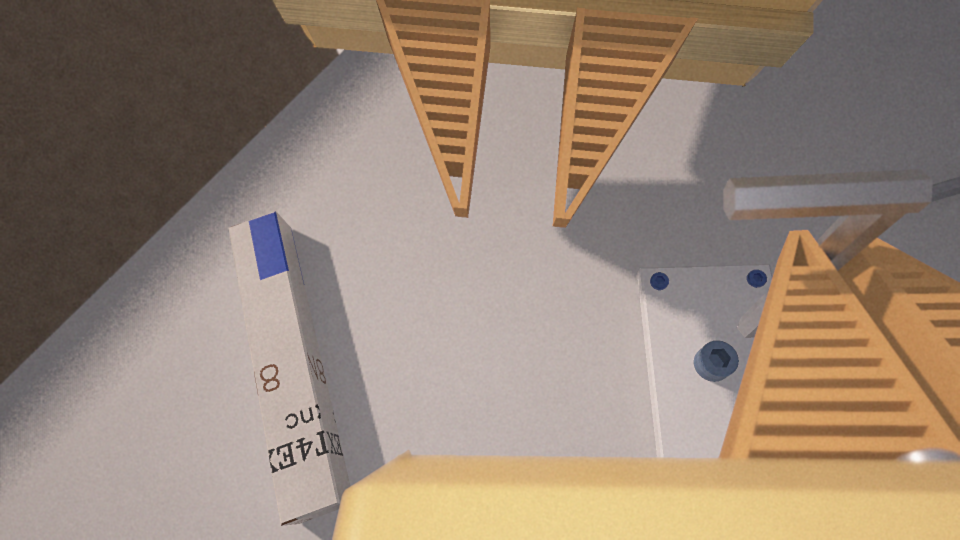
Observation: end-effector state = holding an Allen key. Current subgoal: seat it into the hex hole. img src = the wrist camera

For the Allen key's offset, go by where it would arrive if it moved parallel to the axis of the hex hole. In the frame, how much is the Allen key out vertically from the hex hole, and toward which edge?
0.7 mm, toward the bottom edge

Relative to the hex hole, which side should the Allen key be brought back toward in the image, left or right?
Right

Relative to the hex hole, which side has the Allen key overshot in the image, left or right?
Left

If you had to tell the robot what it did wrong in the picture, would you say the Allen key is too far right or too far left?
I'd say it's too far left.
